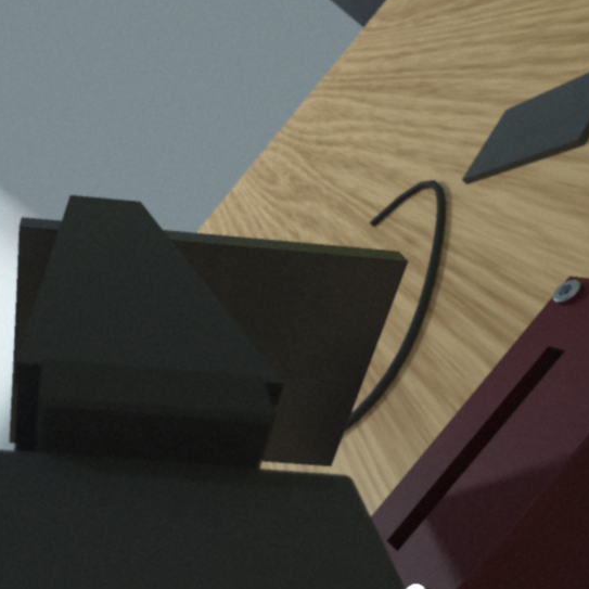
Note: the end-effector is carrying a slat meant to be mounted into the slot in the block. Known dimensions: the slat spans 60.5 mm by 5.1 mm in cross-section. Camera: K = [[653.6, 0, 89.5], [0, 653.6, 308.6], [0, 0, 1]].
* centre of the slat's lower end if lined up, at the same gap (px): (374, 374)
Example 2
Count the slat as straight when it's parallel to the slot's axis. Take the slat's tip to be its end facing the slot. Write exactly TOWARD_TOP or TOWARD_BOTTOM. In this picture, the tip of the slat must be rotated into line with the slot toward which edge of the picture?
TOWARD_BOTTOM
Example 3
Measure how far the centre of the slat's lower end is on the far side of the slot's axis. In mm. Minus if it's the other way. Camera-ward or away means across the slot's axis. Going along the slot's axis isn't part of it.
7
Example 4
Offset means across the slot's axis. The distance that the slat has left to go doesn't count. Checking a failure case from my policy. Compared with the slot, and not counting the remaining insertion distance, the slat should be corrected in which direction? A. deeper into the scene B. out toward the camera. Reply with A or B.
B
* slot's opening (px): (473, 448)
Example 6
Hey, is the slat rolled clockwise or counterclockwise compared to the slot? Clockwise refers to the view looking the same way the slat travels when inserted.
clockwise
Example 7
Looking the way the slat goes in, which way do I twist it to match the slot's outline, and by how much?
Counterclockwise, 22°
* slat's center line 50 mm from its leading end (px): (161, 351)
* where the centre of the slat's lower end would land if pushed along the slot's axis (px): (457, 439)
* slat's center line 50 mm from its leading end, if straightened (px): (202, 245)
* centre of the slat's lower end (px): (363, 367)
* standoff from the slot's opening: 31 mm
